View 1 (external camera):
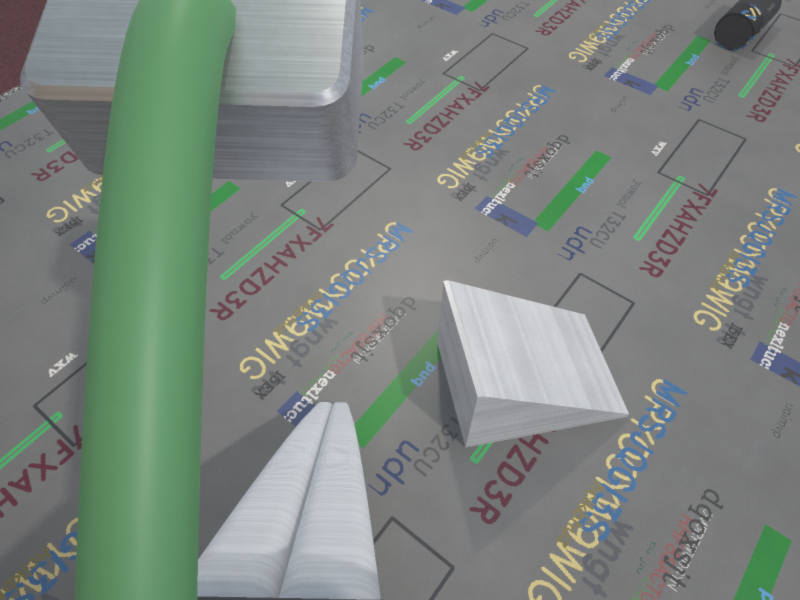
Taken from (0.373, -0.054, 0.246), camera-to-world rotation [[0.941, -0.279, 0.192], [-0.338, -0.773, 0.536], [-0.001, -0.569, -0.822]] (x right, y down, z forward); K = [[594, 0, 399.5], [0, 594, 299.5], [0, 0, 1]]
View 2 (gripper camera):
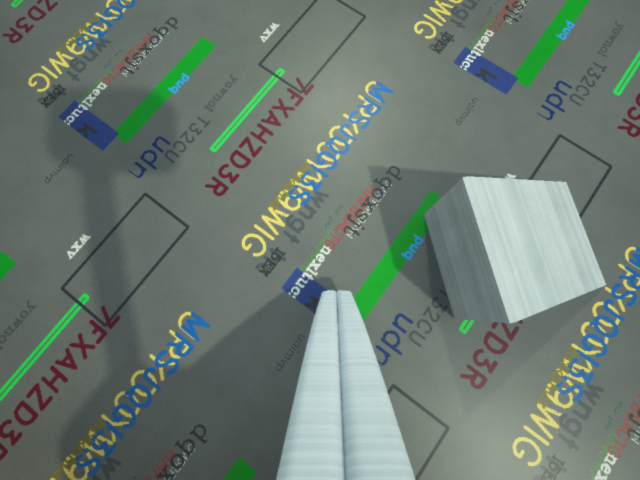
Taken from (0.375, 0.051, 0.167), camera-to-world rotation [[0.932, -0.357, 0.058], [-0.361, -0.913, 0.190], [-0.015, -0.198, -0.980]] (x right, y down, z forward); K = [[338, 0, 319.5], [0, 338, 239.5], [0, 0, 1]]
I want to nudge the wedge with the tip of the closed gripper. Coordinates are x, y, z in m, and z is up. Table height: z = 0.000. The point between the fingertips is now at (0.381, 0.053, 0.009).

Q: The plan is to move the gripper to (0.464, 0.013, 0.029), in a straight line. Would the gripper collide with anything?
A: Yes

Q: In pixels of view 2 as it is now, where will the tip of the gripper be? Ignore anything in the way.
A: (571, 315)

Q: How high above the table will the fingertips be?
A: 0.029 m

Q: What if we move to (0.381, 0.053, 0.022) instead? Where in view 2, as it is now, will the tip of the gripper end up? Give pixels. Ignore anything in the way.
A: (337, 296)

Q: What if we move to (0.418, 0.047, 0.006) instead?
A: (414, 282)
